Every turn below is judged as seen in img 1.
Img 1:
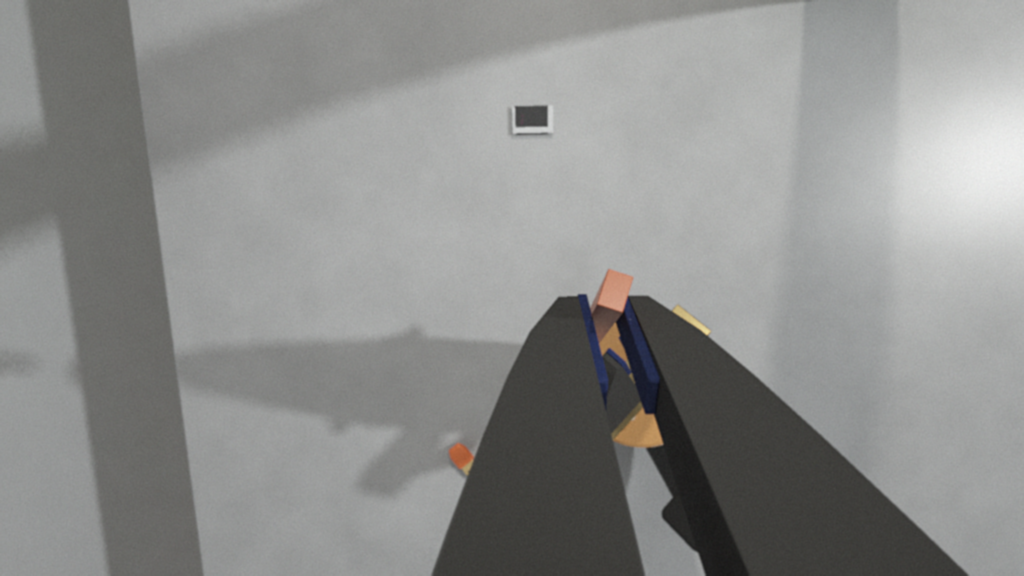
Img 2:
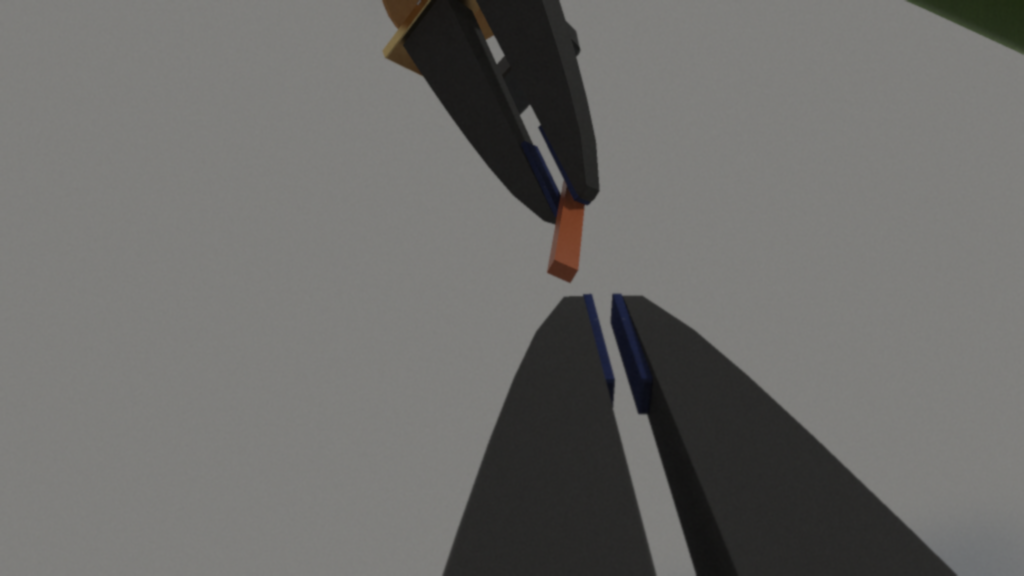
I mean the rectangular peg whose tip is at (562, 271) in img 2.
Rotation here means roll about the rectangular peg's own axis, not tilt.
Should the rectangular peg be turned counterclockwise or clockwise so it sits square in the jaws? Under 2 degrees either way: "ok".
counterclockwise
